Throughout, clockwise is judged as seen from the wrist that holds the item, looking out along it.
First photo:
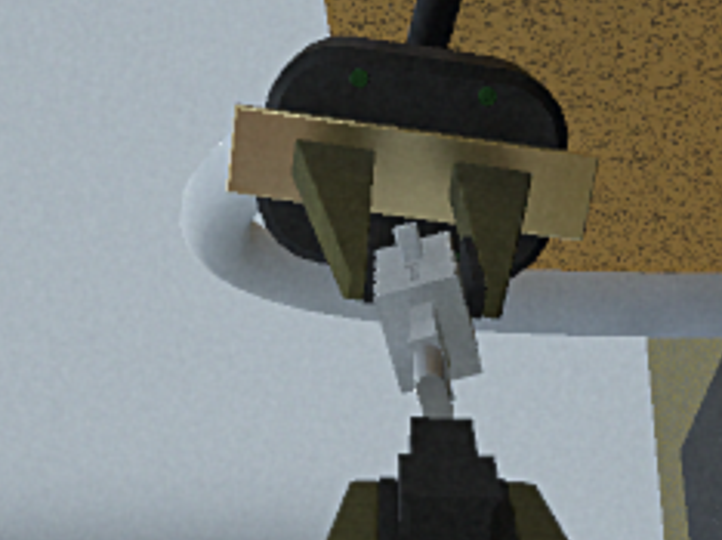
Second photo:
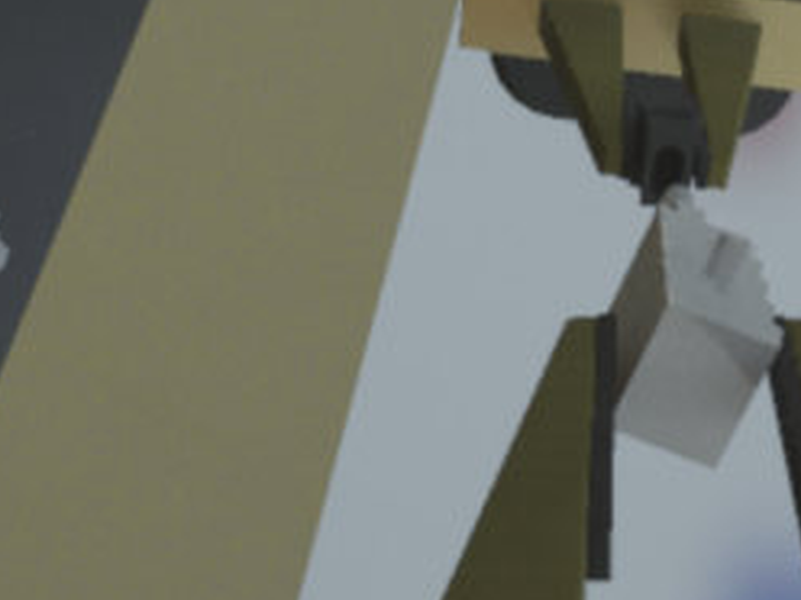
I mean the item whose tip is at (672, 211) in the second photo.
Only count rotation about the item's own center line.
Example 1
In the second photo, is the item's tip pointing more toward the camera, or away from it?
Away
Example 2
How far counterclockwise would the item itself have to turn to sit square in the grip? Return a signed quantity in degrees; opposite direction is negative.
+24
